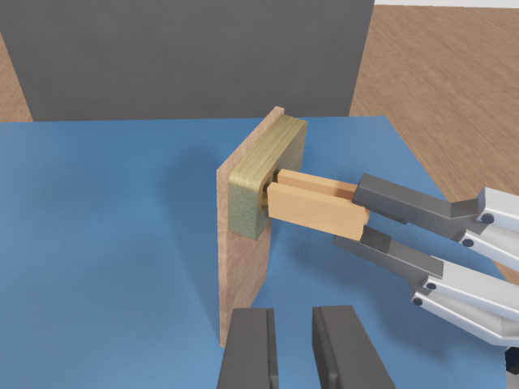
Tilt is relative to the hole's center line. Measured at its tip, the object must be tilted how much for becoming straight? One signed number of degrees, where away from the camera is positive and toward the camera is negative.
-6.5°
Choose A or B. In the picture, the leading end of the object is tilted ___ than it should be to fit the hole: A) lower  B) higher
A
